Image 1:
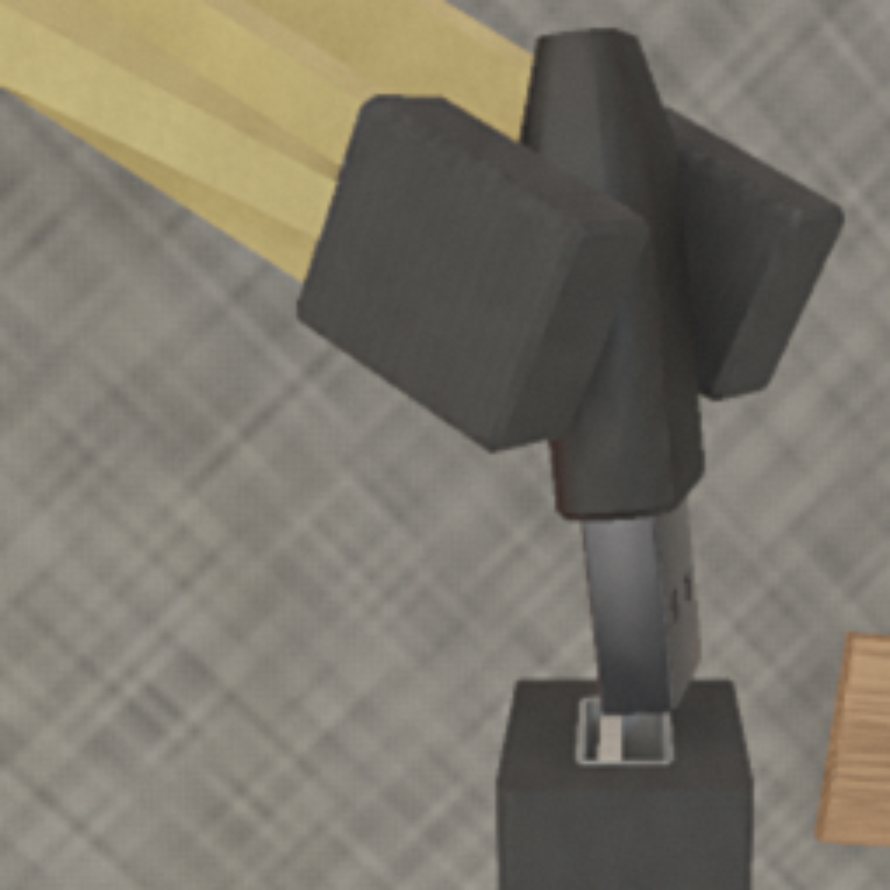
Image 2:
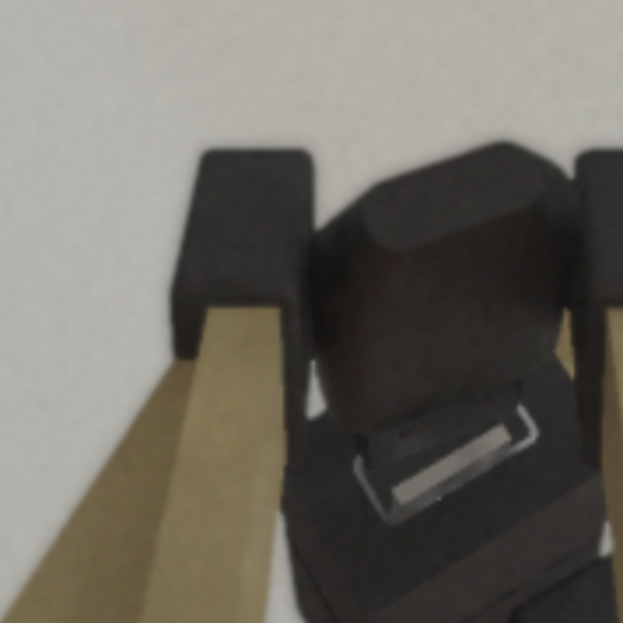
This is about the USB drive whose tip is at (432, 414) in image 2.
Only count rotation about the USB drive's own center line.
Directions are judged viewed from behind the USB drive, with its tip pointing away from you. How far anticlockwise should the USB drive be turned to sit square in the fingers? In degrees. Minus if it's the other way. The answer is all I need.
-21
